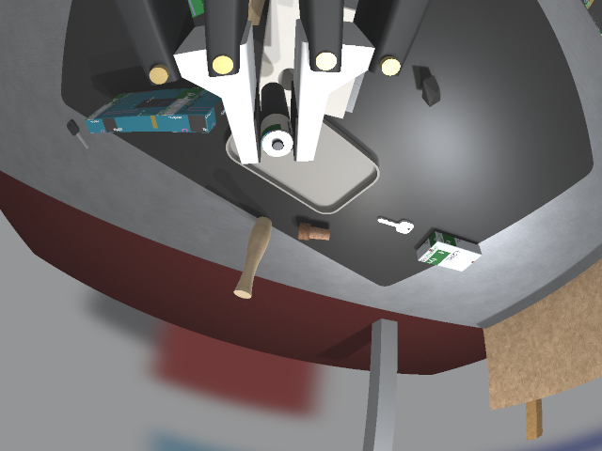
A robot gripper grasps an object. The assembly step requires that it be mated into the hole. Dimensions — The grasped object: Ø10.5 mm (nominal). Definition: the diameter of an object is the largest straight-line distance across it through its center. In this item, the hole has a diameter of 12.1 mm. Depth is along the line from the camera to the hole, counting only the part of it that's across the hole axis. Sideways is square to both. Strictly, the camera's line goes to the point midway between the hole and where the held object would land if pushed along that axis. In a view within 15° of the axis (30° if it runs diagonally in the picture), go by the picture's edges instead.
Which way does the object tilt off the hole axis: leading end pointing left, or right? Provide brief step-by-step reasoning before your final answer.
Leading end at (272, 92)
30 mm back along its center line: (275, 122)
If it were straight, that would be at (253, 121)
The difference has a component of 20.1 px right
At about 2.79 px/mm, that's 20.1 / 2.79 = 7.2 mm
Its tail end leans asin(7.2 / 30) = 14° that way, so its leading end points left
Answer: left
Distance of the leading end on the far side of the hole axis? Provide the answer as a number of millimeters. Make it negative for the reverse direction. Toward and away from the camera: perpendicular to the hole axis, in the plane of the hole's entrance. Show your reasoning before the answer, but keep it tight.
Leading end at (272, 92), hole at (290, 79)
Gap along the axis ≈ 14.3 mm
Pushed straight in, it lands at (279, 82)
Its miss has a component of 8.4 px to the far side
Scale that way ≈ 1.86 px/mm
Offset = 8.4 / 1.86 = 4.5 mm
Answer: +4.5
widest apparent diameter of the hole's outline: 25 px
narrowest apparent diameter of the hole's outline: 22 px
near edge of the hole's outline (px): (296, 70)
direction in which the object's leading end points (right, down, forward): [-0.12, -0.77, 0.62]
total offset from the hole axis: 5.7 mm
